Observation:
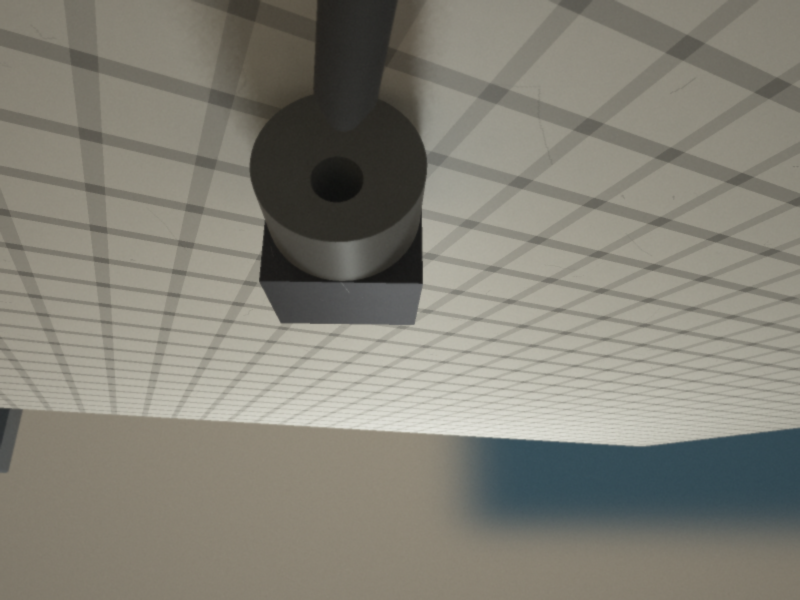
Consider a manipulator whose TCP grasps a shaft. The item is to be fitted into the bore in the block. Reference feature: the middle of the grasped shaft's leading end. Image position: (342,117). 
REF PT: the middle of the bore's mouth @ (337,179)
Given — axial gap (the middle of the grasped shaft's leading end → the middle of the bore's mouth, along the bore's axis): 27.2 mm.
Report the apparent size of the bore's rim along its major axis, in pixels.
53 px
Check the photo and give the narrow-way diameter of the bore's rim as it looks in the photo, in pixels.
46 px
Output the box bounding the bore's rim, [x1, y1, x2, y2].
[310, 156, 363, 202]
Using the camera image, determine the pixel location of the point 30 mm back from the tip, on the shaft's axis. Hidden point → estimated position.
(354,19)
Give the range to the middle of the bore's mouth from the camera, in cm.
16.8 cm
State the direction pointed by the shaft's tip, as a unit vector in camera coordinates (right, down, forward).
[-0.17, 0.34, 0.92]
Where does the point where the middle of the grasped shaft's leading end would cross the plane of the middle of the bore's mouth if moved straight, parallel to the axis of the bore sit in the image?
(347,178)
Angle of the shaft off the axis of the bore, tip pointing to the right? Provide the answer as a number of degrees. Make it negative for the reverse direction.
-7.7
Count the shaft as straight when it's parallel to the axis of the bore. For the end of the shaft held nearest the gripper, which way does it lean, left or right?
right
